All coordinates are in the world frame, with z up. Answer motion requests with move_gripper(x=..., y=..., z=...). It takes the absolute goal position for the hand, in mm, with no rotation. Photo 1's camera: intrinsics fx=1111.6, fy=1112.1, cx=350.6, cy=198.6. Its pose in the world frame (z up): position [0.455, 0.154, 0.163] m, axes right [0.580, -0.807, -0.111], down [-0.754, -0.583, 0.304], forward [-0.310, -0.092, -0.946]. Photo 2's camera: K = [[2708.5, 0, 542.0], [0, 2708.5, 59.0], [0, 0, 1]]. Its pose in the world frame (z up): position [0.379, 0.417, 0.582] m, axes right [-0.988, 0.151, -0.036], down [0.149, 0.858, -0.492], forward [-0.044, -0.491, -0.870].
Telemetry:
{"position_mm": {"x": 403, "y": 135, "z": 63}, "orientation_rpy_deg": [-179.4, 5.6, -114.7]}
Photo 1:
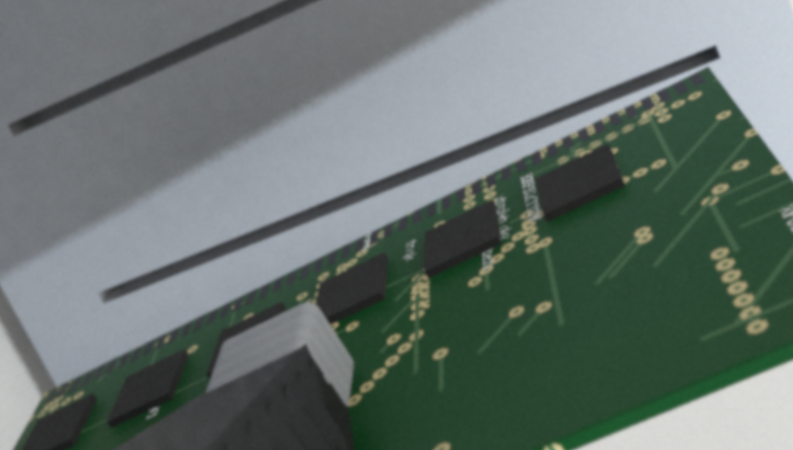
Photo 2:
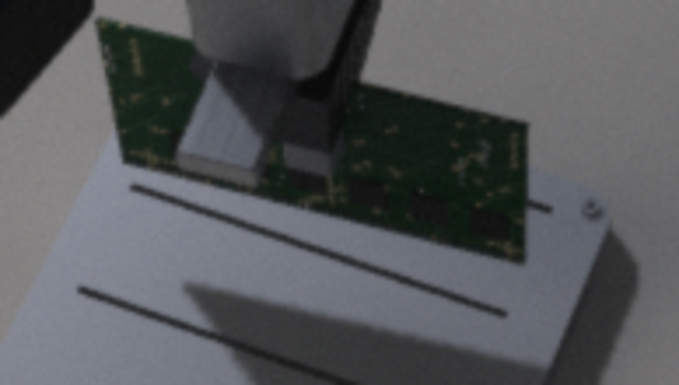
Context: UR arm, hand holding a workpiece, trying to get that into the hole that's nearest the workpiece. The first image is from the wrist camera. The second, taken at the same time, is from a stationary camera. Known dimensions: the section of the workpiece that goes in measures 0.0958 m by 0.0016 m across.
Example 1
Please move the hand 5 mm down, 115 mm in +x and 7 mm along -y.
move_gripper(x=518, y=128, z=58)
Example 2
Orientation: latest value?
[-179.4, 5.6, -114.7]
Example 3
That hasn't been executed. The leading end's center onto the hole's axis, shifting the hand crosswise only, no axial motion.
move_gripper(x=407, y=134, z=63)
